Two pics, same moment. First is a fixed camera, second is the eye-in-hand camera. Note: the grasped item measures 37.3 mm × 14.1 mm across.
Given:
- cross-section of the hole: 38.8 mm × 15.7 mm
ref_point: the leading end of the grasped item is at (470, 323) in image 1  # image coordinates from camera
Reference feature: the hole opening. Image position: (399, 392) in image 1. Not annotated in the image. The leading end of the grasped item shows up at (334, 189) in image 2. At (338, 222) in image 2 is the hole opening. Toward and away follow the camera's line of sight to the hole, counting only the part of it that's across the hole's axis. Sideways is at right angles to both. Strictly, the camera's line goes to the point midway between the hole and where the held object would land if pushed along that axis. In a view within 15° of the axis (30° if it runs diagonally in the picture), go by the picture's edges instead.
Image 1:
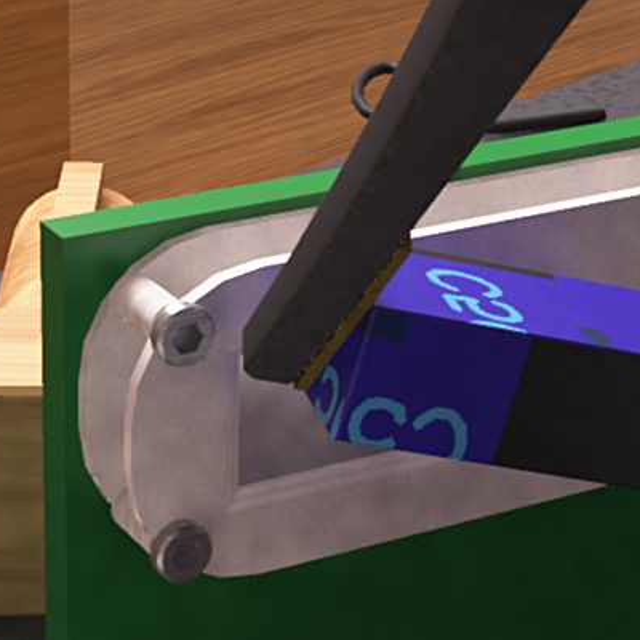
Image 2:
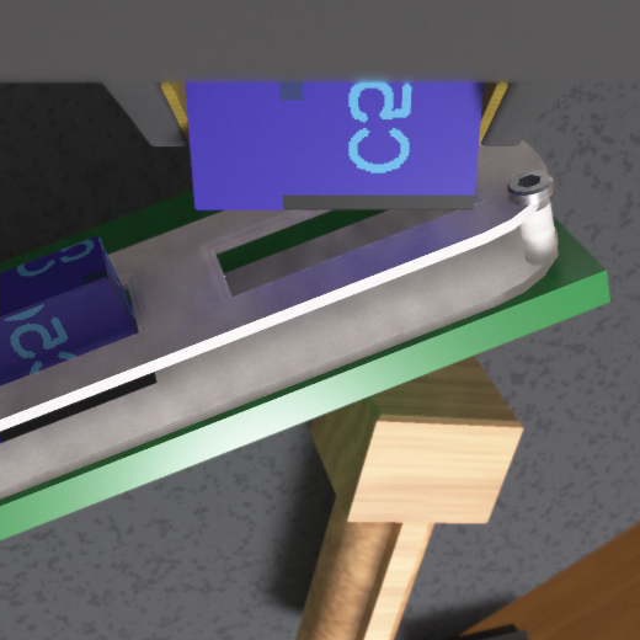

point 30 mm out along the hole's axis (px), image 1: (559, 504)
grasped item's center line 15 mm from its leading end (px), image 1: (516, 383)
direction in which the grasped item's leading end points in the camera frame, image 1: [-0.23, -0.33, 0.92]
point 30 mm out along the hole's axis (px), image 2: (281, 36)
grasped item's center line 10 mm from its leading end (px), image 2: (334, 119)
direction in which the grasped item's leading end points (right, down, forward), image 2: [0.00, 0.81, 0.59]
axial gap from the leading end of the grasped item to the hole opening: 11.9 mm
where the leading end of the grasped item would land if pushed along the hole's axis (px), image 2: (355, 261)
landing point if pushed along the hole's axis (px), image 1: (409, 284)
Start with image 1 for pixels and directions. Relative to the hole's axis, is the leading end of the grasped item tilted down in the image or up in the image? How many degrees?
10° up
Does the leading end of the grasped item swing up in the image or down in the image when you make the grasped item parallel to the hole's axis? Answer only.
down
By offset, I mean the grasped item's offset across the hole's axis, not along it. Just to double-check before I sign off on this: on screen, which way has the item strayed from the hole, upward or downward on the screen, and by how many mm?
Upward, 10.2 mm
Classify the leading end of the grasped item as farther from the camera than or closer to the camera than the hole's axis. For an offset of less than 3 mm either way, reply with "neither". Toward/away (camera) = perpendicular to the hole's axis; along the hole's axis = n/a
closer
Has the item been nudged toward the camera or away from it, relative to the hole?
Toward it
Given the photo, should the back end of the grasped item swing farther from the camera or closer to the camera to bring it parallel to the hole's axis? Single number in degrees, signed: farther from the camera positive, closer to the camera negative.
12
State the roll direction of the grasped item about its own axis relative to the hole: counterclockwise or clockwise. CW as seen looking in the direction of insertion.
clockwise
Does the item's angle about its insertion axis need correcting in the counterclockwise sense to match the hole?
Yes.
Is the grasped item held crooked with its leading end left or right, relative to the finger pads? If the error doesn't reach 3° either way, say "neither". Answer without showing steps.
neither
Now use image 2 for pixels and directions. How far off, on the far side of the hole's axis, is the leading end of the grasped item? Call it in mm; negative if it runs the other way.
-12.4
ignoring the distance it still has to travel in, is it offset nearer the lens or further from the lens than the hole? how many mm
nearer the lens, 12.4 mm
